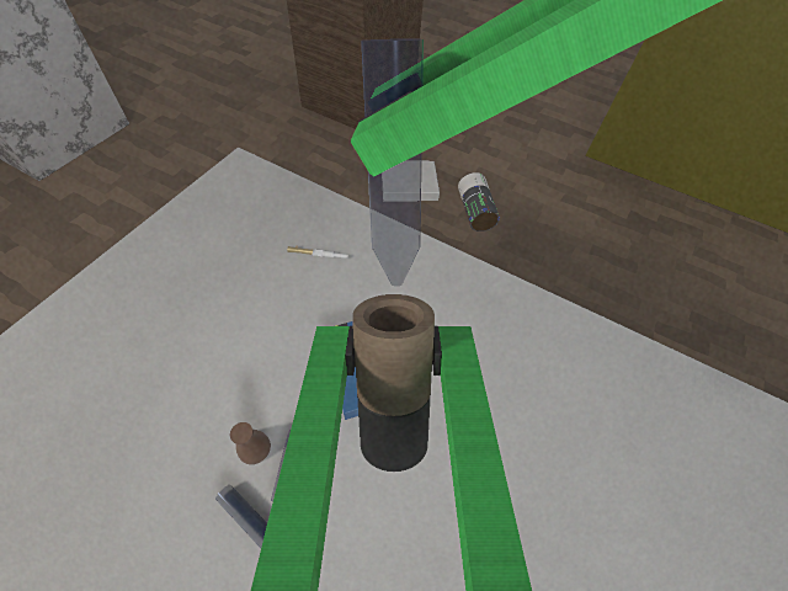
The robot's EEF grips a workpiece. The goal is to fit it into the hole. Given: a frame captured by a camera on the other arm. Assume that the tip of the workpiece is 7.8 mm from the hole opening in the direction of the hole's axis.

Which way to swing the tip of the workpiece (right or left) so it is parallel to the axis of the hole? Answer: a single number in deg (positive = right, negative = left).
-1

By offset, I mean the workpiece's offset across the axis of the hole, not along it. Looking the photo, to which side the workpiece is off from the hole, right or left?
Right

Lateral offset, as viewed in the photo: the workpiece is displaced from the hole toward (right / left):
Right

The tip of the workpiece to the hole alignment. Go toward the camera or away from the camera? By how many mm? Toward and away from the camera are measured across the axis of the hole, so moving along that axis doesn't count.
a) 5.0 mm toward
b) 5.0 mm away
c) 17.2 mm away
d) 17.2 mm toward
a
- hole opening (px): (393, 314)
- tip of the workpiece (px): (396, 283)
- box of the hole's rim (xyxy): [368, 301, 418, 328]
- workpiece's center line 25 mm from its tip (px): (395, 203)
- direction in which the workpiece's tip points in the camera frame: [0.02, 0.85, 0.53]
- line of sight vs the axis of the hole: 57°
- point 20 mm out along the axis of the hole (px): (393, 253)
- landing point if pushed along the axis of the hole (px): (396, 305)
